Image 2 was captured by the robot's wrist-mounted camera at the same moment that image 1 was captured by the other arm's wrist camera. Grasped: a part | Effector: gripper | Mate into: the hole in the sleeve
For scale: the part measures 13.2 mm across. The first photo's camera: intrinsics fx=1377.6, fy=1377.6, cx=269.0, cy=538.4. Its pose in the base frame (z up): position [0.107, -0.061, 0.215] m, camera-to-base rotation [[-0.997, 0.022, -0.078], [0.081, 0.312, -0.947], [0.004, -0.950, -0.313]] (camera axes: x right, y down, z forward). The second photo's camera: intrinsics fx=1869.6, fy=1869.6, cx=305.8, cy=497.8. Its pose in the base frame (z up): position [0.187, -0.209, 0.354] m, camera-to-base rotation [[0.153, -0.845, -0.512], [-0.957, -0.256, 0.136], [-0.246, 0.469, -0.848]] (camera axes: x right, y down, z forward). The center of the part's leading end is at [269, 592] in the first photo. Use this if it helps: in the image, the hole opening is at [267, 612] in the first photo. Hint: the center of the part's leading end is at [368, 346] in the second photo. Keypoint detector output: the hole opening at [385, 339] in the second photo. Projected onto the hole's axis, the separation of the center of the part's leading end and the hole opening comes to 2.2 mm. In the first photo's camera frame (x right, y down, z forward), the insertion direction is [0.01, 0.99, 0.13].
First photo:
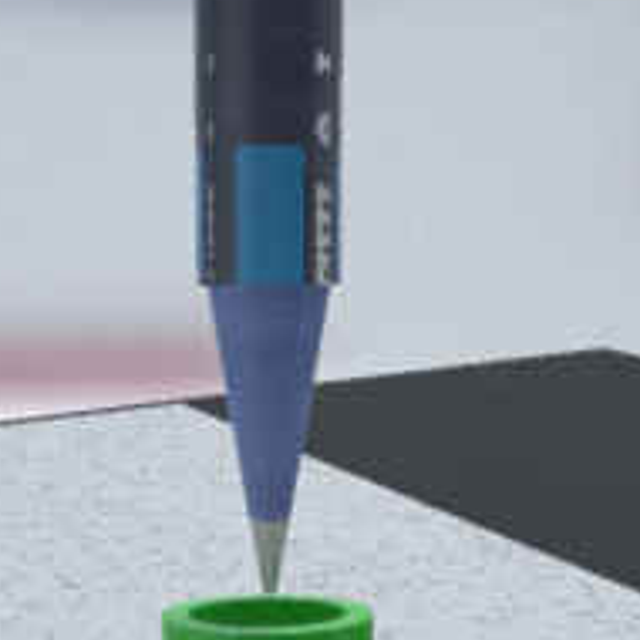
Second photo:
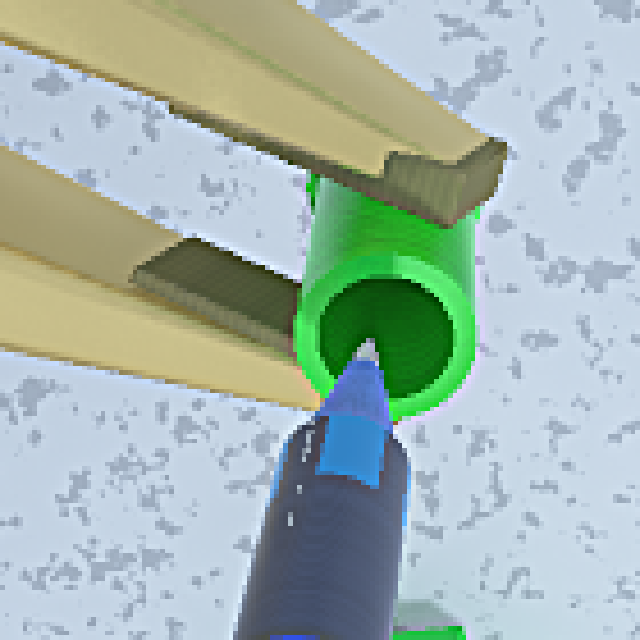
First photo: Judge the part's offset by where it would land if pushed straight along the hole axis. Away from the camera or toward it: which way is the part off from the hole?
toward
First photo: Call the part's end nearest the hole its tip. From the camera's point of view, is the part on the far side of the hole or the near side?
The near side
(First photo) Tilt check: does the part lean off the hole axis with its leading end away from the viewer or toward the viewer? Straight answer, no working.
Away
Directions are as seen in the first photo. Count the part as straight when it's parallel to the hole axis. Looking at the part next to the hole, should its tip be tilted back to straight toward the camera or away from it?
Its tip should be tilted back toward the camera.
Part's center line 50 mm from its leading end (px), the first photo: [268, 38]
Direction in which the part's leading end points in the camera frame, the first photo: [0.00, 0.98, 0.18]
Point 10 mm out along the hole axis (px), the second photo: [382, 379]
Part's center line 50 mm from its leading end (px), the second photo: [321, 594]
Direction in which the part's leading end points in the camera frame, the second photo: [0.11, -0.50, 0.86]
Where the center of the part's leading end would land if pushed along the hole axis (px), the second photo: [369, 337]
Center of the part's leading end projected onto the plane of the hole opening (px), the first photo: [270, 615]
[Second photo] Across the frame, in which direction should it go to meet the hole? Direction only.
right
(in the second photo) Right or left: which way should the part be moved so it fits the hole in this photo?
right
